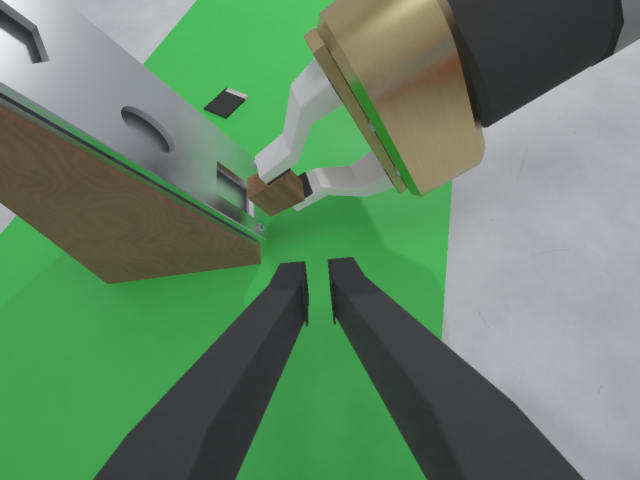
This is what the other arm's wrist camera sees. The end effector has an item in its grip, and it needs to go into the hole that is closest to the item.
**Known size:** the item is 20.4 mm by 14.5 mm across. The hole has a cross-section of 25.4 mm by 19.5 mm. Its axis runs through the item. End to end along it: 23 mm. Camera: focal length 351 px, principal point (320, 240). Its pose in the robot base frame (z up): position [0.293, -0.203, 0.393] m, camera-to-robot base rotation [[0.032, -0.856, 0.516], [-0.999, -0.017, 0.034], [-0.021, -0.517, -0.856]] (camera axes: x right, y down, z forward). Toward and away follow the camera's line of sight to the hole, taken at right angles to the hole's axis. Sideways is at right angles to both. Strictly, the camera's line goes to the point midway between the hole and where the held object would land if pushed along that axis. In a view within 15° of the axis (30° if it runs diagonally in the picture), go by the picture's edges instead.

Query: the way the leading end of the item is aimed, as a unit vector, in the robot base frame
[-0.16, 0.86, -0.48]
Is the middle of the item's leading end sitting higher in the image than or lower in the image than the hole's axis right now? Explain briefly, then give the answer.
Leading end at (258, 197), hole at (235, 189)
Gap along the axis ≈ 10.2 mm
Pushed straight in, it lands at (245, 205)
Its miss has a component of 18.3 px toward the bottom of the picture
Scale that way ≈ 1.82 px/mm
Offset = 18.3 / 1.82 = 10.1 mm
So: lower
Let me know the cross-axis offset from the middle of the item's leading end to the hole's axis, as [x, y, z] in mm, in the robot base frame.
[6.3, 4.8, 6.2]
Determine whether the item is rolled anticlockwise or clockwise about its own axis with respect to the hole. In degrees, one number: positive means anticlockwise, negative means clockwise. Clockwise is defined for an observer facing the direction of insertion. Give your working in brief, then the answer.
Across its leading end, its midline runs from (246, 188) to (270, 207)
Matched to the hole, that would run from (247, 188) to (270, 206)
So it's rolled about 2° clockwise
So: -2
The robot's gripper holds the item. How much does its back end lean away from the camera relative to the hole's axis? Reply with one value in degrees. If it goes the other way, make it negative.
+2
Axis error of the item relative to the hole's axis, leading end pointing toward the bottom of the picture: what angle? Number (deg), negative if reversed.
-1
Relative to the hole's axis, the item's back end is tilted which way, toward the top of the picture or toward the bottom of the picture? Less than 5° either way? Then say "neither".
neither
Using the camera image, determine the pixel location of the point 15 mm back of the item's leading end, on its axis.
(281, 186)
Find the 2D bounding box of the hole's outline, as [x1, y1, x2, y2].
[218, 164, 251, 213]
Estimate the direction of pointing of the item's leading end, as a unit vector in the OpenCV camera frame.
[-0.86, 0.37, 0.35]
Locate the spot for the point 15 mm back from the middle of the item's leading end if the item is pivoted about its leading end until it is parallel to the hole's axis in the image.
(280, 186)
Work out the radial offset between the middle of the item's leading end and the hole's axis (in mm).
10.1
